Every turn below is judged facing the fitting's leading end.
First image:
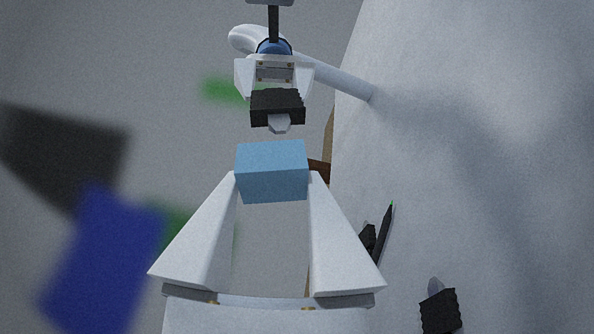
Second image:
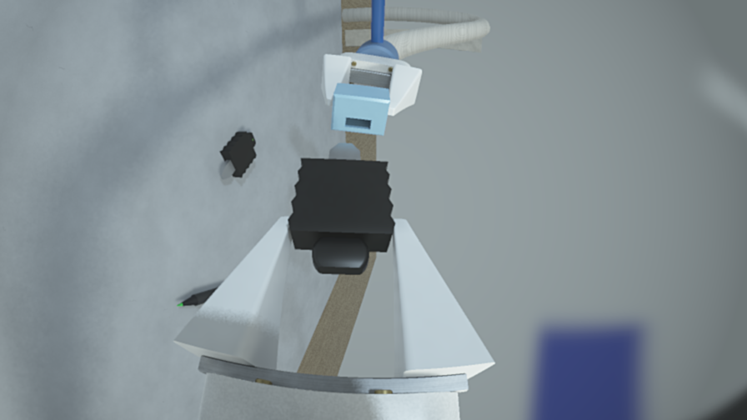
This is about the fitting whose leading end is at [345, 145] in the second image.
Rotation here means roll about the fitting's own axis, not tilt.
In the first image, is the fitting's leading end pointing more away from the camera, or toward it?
Toward
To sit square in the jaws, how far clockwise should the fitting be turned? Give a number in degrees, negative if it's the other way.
5
